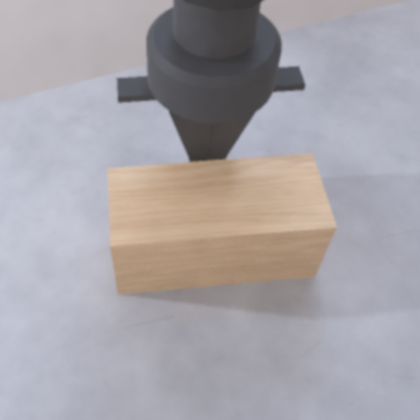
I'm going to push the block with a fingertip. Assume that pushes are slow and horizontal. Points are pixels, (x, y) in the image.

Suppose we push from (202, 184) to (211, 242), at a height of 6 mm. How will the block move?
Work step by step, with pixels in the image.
In the image, it goes mostly down.
The center of mass is at (214, 224). Projected to the push's height, it's at (212, 244).
The push's line passes through the center of mass.
Pushing down, through the center of mass, slides it with almost no turn.
Answer: It slides along with almost no turn.
